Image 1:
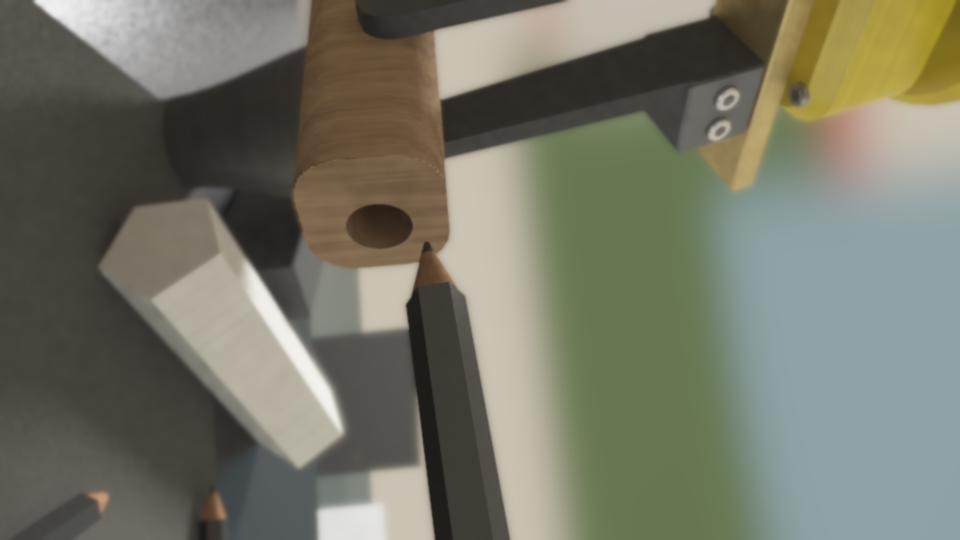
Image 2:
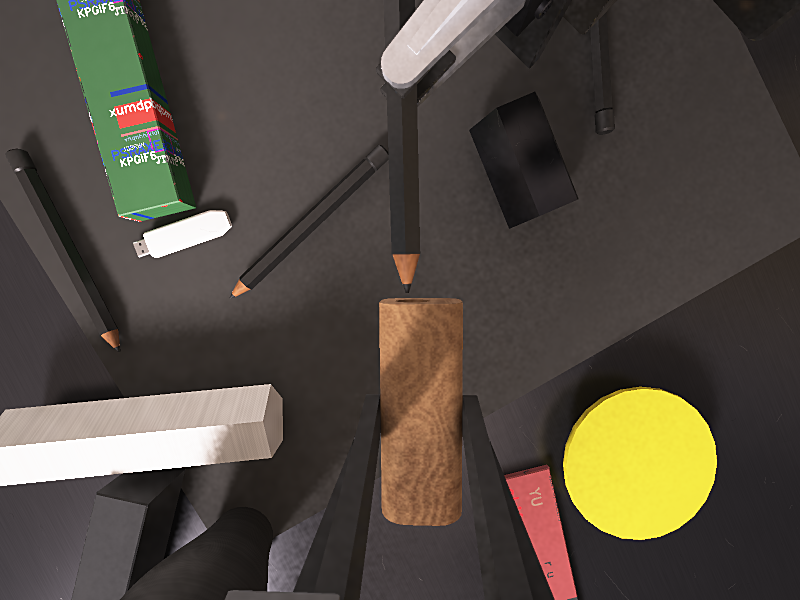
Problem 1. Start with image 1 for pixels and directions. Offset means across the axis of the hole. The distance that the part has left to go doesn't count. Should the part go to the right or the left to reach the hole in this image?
The left
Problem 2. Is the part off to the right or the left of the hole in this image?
The right
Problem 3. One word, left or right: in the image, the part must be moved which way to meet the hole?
left
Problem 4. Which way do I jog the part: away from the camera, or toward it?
toward
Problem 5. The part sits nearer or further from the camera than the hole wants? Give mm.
Further, 0.8 mm.
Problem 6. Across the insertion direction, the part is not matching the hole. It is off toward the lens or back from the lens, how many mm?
Back from the lens, 0.8 mm.
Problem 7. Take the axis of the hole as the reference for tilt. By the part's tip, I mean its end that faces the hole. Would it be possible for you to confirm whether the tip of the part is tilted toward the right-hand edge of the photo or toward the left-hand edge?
It is tilted toward the left-hand edge.
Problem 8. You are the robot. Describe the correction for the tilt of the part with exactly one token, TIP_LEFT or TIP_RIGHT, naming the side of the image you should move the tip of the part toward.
TIP_RIGHT
